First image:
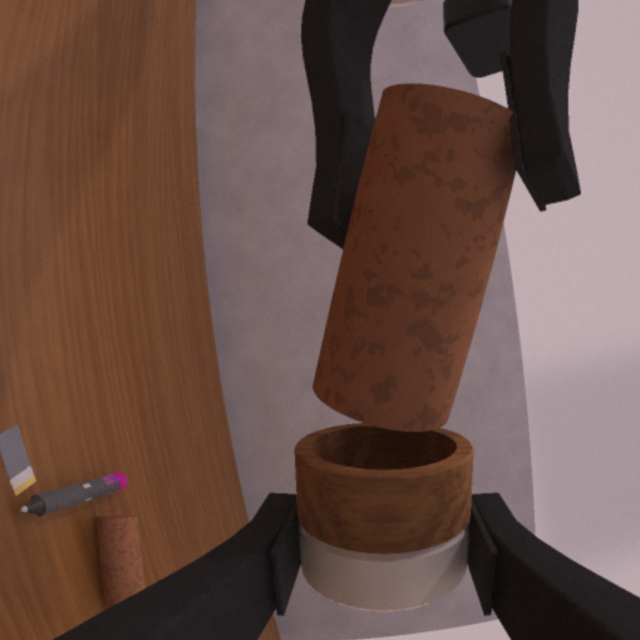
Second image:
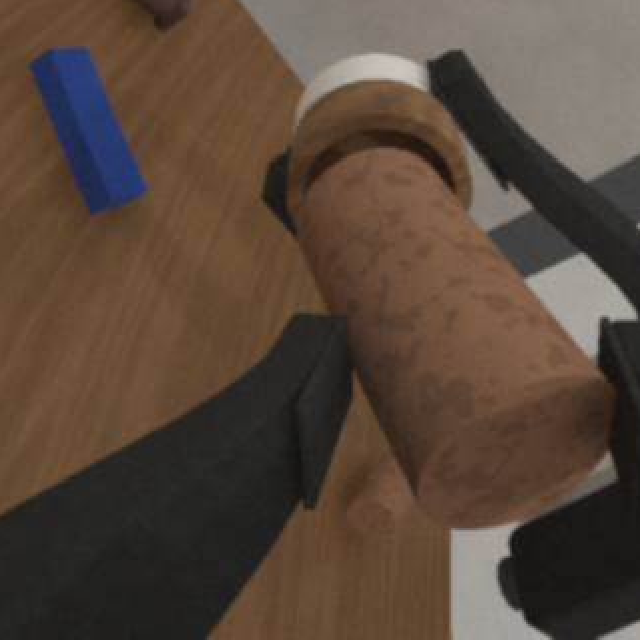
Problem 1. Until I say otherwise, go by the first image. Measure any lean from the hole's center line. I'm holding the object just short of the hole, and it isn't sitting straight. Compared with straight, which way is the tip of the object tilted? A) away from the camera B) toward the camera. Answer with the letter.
A
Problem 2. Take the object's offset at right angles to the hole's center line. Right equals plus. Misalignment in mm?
-0.6 mm
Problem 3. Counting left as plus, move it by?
-0.6 mm
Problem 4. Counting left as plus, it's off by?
0.6 mm
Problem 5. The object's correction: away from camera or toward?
Toward the camera.
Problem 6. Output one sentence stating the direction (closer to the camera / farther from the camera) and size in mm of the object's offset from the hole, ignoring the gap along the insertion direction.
The object is 2.1 mm farther from the camera.
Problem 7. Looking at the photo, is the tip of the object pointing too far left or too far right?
It's pointing too far left.
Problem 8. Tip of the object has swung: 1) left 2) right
1
